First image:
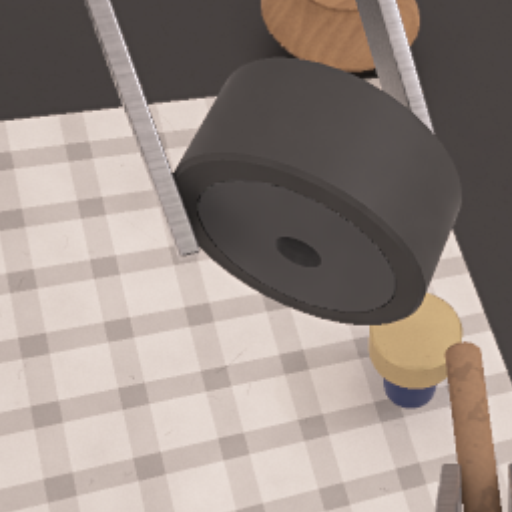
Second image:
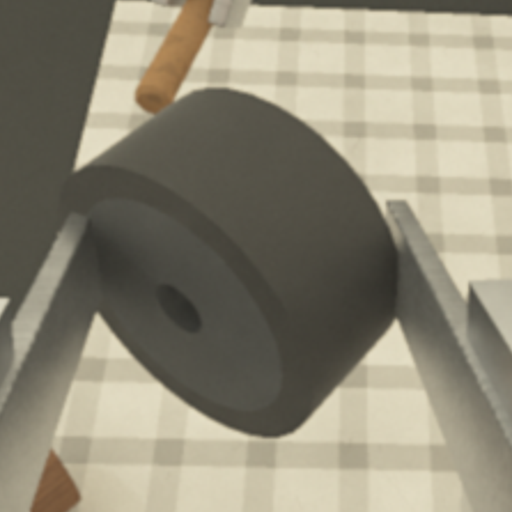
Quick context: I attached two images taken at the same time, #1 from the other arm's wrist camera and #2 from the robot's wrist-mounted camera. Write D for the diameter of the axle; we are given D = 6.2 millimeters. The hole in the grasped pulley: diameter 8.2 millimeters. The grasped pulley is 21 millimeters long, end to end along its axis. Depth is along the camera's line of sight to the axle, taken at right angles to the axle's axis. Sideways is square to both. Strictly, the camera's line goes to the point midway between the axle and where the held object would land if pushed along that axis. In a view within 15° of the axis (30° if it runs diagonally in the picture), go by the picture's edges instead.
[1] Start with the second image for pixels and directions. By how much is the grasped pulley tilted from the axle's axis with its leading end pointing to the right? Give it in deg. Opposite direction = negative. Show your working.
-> Leading end at (277, 220)
20 mm back along its center line: (182, 305)
If it were straight, that would be at (239, 327)
The difference has a component of 59.7 px to the left
At about 7.6 px/mm, that's 59.7 / 7.6 = 7.9 mm
Its rear end leans asin(7.9 / 20) = 23° that way, so its leading end points to the right
Answer: 23
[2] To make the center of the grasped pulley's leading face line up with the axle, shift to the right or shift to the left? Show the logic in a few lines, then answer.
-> Leading end at (277, 220), axle at (150, 103)
Gap along the axis ≈ 19.4 mm
Pushed straight on, it lands at (308, 135)
Its miss has a component of 157.0 px to the right
Scale that way ≈ 6.35 px/mm
Offset = 157.0 / 6.35 = 24.7 mm
Answer: Left
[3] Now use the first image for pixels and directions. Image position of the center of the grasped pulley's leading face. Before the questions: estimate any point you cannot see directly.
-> (298, 252)
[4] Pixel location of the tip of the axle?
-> (462, 347)
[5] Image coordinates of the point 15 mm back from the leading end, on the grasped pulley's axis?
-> (330, 185)
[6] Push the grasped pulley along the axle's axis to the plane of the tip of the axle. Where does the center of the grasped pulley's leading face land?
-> (304, 355)
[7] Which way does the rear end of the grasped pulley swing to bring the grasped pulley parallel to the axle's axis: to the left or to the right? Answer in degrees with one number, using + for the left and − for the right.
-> 24
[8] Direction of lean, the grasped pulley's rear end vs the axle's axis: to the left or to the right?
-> Right
